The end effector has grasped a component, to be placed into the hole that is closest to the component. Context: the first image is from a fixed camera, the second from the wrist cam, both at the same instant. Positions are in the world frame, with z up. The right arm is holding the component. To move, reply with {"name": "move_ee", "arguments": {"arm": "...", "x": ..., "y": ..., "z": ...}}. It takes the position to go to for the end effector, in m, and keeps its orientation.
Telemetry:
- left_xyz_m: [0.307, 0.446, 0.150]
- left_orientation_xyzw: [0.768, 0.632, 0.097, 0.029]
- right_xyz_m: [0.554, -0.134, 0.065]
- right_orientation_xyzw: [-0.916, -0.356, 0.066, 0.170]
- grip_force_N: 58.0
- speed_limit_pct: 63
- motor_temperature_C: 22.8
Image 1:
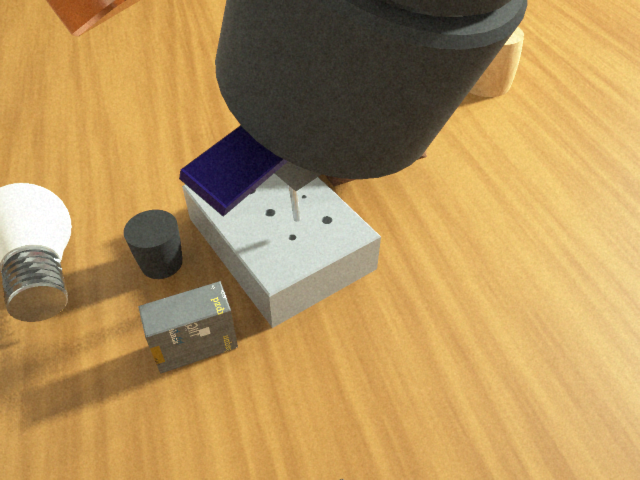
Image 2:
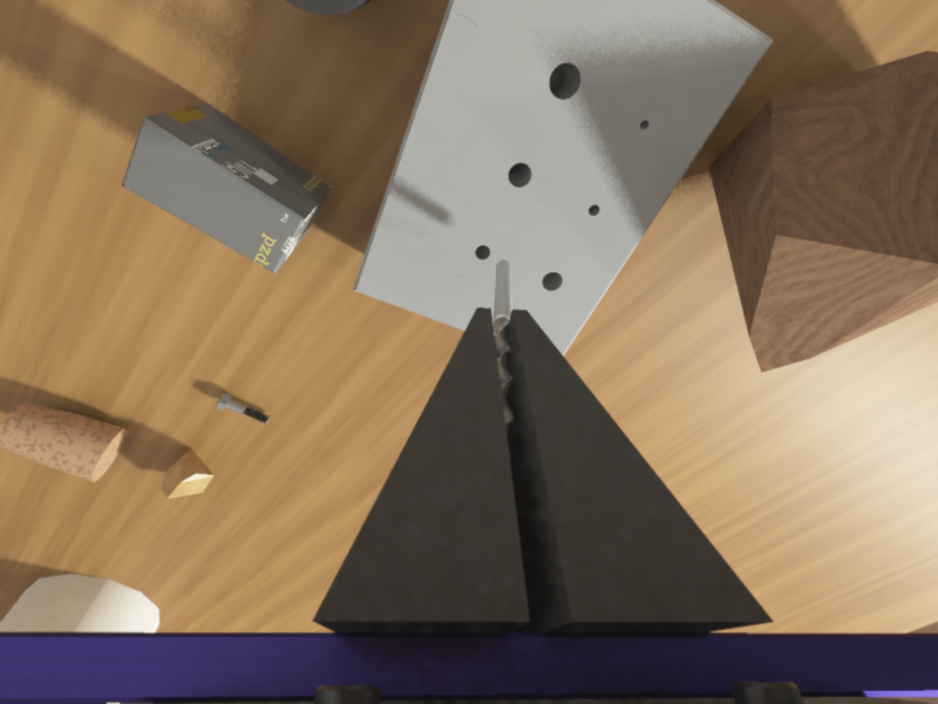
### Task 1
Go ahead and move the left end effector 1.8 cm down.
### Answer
{"name": "move_ee", "arguments": {"arm": "left", "x": 0.307, "y": 0.446, "z": 0.132}}

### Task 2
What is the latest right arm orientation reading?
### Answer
[-0.916, -0.356, 0.066, 0.170]
